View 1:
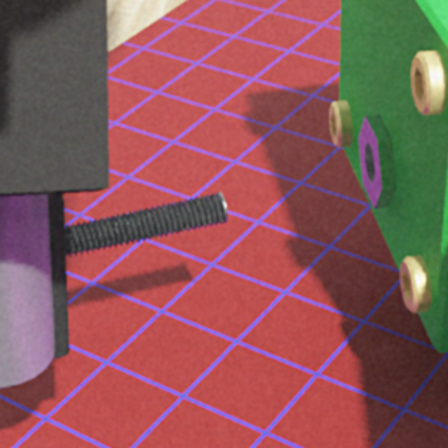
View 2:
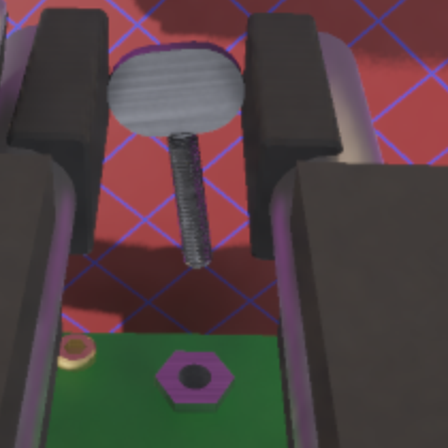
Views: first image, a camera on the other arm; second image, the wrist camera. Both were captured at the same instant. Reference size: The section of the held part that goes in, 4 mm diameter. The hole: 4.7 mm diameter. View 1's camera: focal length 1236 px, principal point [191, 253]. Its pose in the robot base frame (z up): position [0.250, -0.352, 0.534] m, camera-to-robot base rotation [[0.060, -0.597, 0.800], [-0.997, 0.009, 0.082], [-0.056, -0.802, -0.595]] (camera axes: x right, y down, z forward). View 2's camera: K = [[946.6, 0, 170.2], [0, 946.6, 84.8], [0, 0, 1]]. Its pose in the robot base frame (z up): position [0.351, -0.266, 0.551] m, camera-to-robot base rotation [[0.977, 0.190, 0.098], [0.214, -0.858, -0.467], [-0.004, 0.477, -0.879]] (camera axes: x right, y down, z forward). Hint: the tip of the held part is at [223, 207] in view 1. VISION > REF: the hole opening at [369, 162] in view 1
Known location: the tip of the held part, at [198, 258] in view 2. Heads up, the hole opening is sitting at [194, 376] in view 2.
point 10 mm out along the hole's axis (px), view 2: [197, 321]
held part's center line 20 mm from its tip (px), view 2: [181, 131]
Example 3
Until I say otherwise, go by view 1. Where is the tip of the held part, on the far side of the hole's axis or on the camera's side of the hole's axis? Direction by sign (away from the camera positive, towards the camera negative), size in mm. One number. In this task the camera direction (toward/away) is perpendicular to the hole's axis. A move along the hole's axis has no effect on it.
2
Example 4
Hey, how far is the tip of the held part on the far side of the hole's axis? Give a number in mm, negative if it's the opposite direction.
2
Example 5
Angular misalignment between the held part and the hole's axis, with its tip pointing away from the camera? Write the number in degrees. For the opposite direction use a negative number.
6
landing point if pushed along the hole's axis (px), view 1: [368, 189]
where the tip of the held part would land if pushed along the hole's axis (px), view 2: [194, 356]
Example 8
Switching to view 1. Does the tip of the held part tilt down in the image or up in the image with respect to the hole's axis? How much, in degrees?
5° up
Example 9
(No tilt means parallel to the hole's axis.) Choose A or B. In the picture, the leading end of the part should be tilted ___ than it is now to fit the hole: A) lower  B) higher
A
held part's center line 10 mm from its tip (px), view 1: [142, 225]
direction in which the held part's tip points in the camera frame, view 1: [0.96, -0.21, 0.18]
